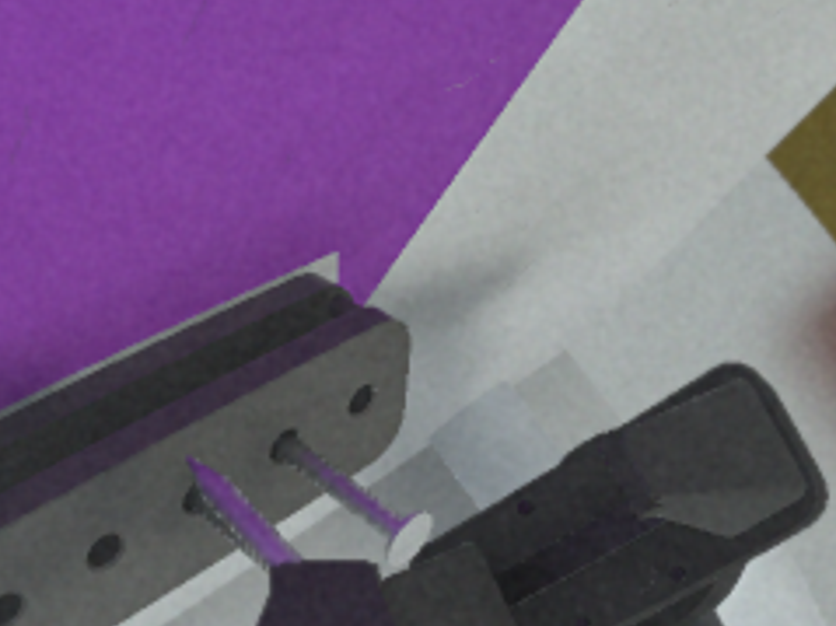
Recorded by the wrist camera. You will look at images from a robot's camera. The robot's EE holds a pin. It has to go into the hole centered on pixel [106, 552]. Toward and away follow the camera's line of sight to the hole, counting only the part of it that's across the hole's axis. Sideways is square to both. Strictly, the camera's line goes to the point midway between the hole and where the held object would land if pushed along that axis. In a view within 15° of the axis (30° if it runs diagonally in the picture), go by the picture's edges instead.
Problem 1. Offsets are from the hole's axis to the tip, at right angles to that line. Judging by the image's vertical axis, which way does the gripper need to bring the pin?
Down

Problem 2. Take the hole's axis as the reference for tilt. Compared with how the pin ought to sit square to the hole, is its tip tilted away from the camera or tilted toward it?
Toward it

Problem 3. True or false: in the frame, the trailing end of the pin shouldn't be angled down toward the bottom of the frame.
True

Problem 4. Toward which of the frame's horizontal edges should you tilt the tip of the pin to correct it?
Toward the bottom edge
